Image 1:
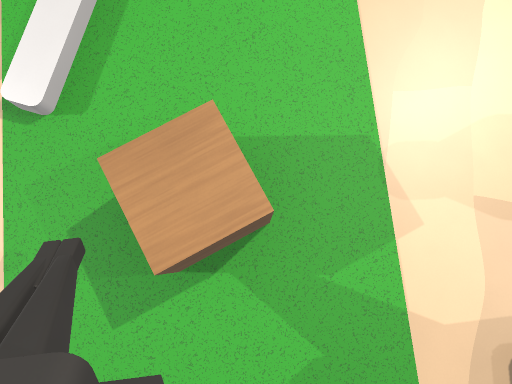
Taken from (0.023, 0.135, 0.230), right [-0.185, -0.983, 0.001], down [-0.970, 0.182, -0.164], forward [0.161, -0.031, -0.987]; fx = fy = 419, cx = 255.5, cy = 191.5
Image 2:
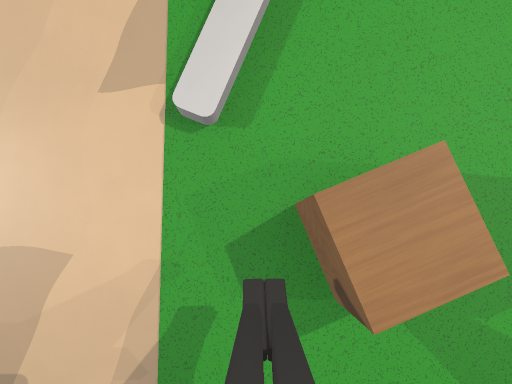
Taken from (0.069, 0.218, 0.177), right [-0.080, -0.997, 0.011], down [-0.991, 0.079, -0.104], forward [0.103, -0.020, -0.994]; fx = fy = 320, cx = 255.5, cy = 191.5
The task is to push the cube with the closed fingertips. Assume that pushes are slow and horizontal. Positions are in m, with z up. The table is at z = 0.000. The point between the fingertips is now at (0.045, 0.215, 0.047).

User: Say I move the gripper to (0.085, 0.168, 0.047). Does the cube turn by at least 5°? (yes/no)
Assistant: yes
